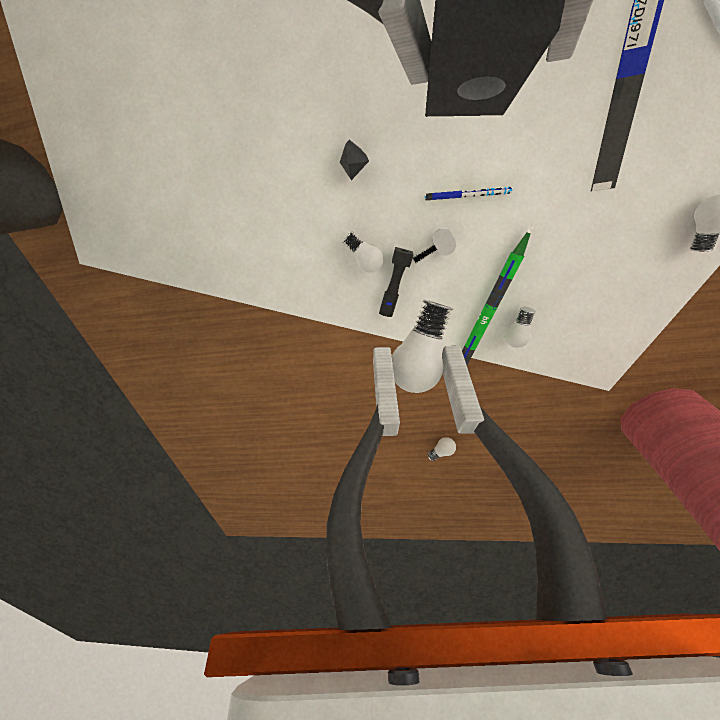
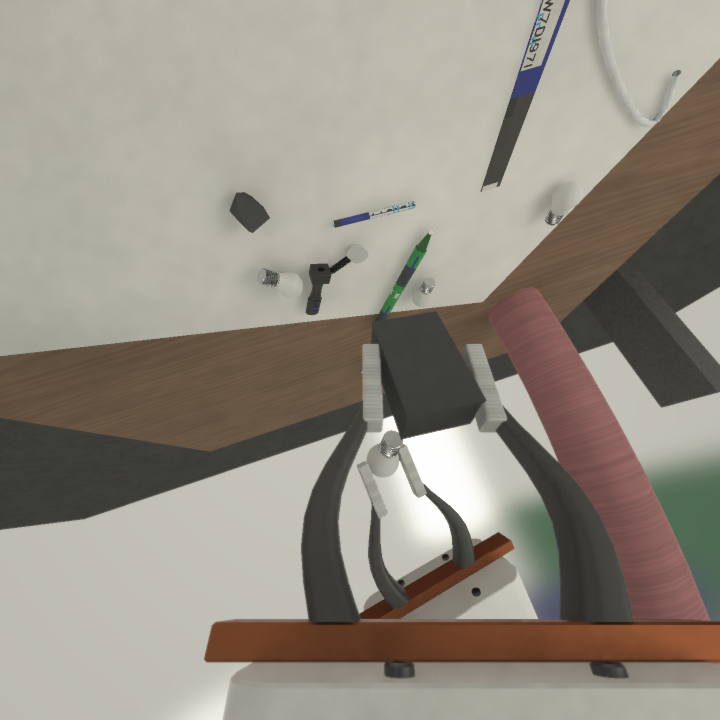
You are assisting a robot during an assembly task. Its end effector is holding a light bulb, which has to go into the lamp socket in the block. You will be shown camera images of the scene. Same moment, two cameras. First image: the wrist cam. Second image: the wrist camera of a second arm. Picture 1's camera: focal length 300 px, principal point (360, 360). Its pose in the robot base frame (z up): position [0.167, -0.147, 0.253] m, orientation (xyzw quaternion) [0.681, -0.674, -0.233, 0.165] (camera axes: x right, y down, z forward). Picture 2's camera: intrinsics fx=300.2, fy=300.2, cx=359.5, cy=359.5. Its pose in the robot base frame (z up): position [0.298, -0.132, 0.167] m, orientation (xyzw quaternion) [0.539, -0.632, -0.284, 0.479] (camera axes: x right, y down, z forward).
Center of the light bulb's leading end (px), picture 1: (438, 303)
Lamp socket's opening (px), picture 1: (480, 89)
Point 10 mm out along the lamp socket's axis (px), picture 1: (474, 130)
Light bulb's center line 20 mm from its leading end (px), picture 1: (420, 354)
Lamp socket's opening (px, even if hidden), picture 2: (418, 378)
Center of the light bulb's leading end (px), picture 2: (393, 438)
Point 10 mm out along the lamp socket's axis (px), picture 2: (415, 391)
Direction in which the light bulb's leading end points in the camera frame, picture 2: [0.20, -0.72, -0.67]
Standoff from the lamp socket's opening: 62.1 mm
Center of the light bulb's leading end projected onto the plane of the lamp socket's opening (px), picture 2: (408, 377)
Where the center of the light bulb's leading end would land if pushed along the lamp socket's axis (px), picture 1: (465, 92)
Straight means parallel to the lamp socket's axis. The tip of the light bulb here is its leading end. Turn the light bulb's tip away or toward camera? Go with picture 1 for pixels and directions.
toward
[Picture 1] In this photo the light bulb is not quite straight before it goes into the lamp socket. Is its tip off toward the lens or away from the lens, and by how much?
Away from the lens, 8°
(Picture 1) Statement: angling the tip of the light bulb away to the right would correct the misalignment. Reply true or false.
false
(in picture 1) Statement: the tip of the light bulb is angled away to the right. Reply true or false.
true
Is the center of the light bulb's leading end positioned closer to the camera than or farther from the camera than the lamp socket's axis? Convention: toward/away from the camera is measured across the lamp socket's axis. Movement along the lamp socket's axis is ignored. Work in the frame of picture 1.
Farther
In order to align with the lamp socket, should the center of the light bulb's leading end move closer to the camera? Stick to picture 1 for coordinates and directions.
Yes
